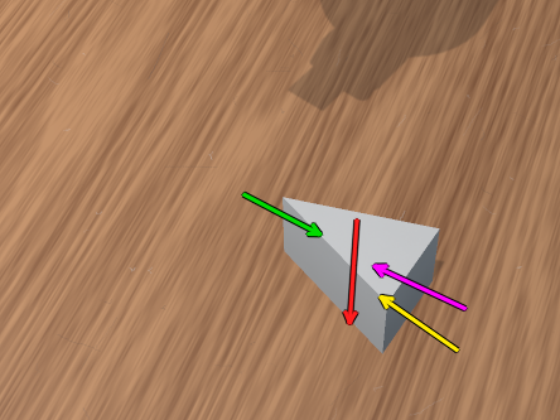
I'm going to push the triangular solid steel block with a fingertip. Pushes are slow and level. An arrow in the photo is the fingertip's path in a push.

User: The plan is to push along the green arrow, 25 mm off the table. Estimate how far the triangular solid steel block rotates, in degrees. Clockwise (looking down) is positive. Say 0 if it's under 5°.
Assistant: 0

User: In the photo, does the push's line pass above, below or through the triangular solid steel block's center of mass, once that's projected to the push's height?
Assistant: Through it

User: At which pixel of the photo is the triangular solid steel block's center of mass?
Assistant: (367, 268)

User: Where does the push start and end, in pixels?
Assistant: From (244, 194) to (319, 234)
